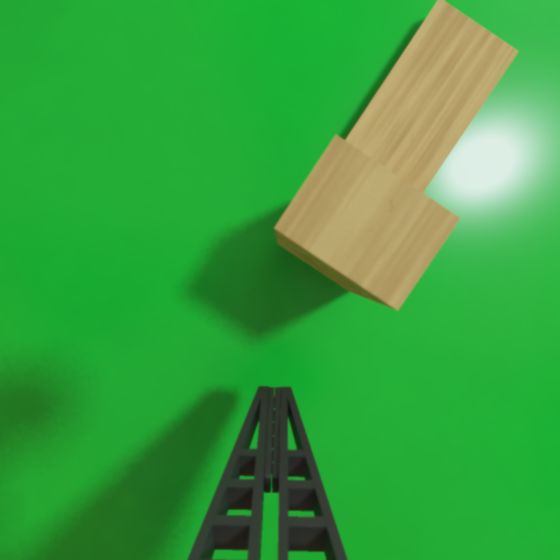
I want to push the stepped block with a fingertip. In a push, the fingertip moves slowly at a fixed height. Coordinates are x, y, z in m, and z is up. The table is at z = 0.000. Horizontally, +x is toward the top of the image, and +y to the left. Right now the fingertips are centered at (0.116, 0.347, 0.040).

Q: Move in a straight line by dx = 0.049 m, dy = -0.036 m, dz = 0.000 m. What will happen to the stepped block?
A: It slides, and turns counterclockwise by about 10° (seen from above).
